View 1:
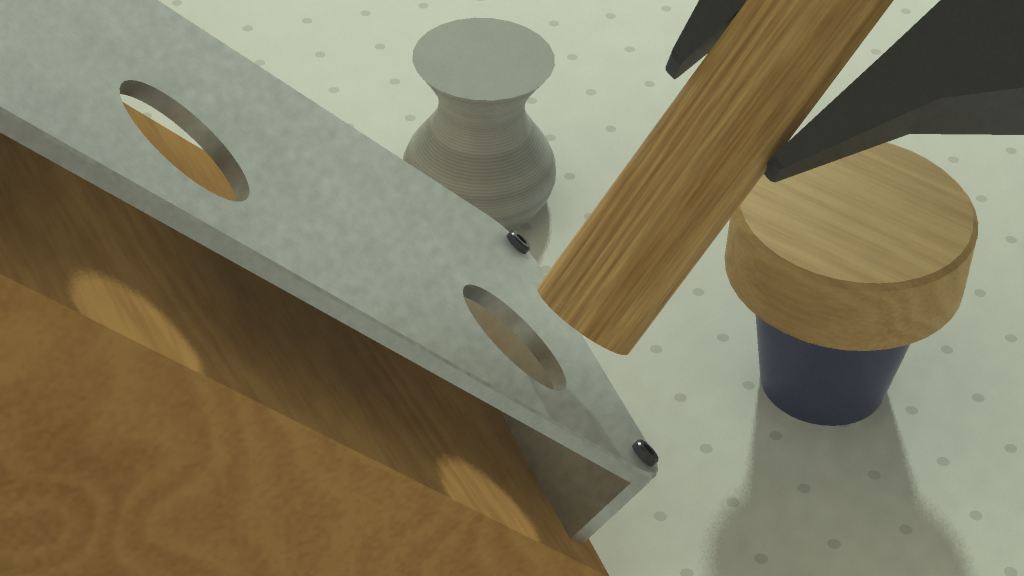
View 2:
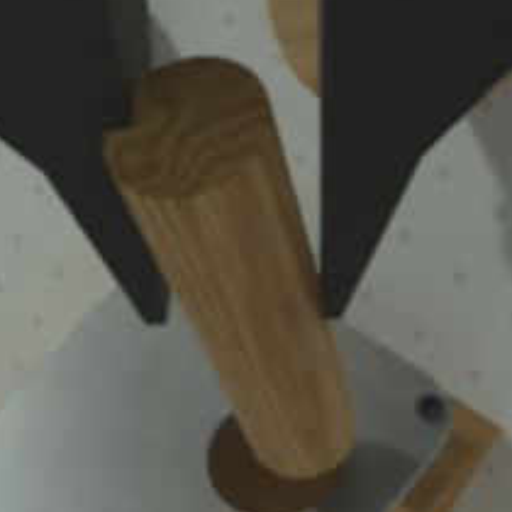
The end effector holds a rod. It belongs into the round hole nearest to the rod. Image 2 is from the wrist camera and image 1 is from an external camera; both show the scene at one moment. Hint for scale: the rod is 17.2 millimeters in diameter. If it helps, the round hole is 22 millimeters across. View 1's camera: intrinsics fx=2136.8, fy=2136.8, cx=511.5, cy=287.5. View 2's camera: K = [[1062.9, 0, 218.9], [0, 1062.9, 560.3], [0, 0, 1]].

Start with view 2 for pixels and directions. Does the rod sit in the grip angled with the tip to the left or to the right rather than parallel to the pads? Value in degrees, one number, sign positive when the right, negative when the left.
9

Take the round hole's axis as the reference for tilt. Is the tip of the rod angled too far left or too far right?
Too far right

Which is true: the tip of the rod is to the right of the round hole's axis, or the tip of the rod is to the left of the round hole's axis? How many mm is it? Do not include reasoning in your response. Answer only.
Right, 5.3 mm

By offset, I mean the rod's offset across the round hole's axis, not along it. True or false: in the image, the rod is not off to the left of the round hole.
True
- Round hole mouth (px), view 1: (515, 337)
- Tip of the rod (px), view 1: (583, 319)
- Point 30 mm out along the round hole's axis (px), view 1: (654, 202)
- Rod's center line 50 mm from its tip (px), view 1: (782, 51)
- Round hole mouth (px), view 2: (272, 458)
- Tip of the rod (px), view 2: (303, 427)
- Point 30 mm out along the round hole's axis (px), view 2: (264, 367)
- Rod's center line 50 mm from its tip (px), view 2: (228, 236)
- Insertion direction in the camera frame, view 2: [0.08, 0.33, 0.94]
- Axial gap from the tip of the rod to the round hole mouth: 9.6 mm
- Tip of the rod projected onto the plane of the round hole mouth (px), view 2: (303, 453)
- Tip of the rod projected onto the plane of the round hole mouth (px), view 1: (539, 362)
